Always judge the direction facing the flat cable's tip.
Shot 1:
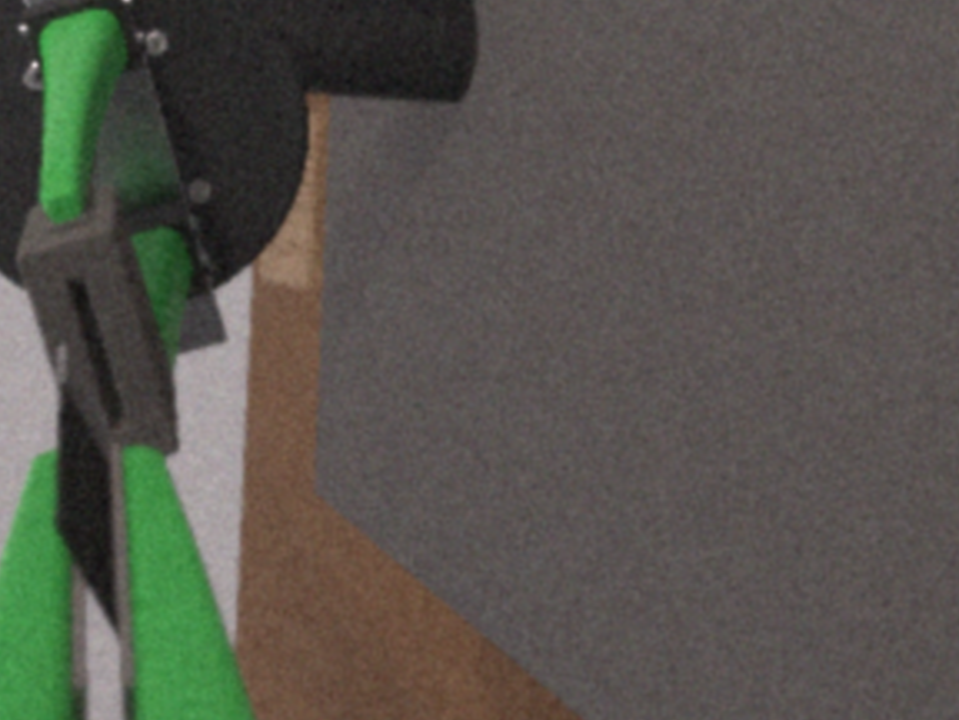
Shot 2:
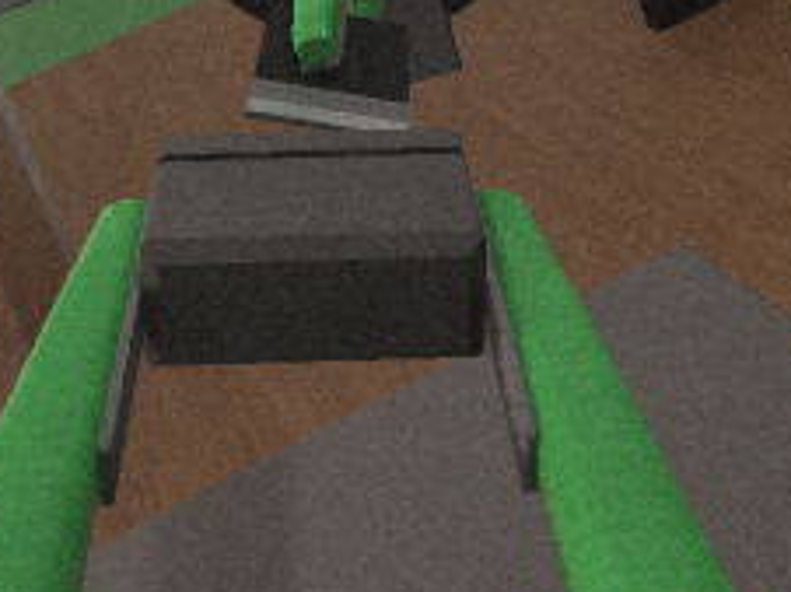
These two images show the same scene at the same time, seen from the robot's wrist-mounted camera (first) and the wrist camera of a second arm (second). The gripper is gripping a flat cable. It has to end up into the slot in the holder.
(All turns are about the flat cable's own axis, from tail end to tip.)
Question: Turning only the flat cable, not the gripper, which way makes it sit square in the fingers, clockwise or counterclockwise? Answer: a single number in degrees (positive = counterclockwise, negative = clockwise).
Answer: 26
